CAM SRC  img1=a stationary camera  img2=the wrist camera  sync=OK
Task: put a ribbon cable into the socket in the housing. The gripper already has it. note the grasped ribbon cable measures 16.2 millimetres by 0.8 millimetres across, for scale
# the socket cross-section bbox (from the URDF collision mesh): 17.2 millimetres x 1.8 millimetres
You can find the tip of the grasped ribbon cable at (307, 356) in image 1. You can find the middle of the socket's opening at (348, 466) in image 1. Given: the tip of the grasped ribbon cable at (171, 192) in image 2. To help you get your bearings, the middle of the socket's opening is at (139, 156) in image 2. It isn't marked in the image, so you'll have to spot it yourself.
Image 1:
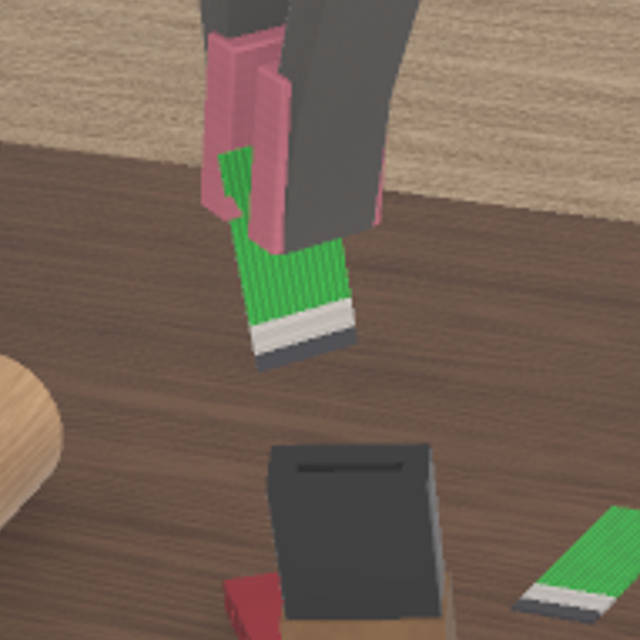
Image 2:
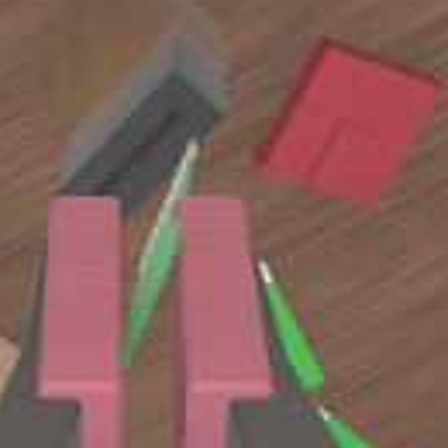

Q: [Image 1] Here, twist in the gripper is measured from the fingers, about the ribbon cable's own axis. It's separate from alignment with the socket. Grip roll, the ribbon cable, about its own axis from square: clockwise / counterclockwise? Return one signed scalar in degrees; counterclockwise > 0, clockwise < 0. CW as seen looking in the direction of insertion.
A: -21
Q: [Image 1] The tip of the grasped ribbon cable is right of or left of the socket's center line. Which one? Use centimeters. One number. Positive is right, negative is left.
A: -0.42
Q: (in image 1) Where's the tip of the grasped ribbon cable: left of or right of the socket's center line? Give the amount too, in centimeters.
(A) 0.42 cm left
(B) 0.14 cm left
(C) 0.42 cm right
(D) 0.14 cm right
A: A
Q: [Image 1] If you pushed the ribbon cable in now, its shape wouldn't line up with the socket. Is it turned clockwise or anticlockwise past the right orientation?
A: It's turned anticlockwise past it.
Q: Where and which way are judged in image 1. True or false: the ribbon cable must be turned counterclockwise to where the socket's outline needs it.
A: False
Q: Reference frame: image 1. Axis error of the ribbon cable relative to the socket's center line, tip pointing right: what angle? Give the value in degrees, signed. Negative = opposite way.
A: +2
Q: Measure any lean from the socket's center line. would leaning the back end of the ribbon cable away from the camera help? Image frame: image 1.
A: yes
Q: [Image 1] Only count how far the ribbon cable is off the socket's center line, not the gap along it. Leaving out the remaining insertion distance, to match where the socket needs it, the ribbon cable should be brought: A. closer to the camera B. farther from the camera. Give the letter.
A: A
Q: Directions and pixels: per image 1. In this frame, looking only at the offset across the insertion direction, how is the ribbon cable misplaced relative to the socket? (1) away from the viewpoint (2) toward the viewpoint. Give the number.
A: 1
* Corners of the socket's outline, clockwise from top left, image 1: (295, 463), (402, 461), (402, 469), (294, 470)
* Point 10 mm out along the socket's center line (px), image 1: (342, 419)
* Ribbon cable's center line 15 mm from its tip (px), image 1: (295, 287)
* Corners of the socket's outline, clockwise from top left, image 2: (175, 110), (184, 118), (104, 200), (95, 192)
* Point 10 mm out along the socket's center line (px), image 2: (136, 177)
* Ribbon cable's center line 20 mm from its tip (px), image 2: (160, 239)
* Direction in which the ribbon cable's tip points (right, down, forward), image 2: [0.11, -0.29, 0.95]
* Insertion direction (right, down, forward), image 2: [0.07, -0.35, 0.94]
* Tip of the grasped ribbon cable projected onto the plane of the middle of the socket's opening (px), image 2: (174, 145)
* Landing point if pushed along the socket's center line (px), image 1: (321, 455)
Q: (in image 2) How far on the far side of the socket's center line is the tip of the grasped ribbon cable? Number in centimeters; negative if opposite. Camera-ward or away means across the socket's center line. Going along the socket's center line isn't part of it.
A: -0.22
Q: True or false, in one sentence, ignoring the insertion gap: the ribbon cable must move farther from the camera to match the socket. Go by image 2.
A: True, it must move farther from the camera.
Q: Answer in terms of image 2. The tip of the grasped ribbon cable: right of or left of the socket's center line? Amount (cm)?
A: 0.48 cm right
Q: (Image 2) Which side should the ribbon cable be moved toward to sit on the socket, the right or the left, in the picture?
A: left
